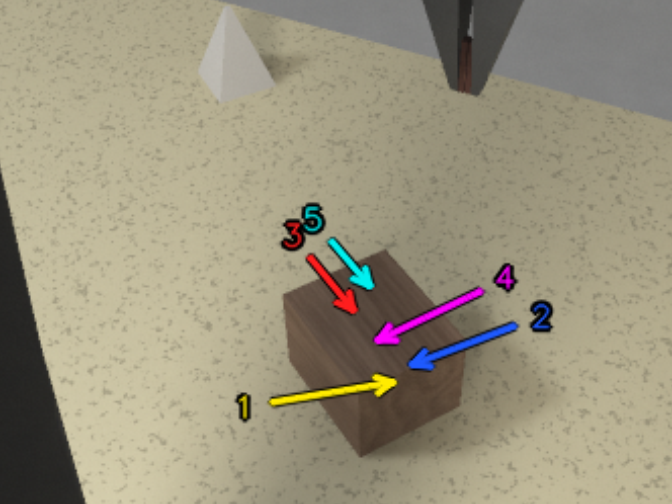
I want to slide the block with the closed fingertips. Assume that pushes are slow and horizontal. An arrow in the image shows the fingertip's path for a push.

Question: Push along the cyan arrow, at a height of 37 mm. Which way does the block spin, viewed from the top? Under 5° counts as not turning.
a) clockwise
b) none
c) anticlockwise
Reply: a
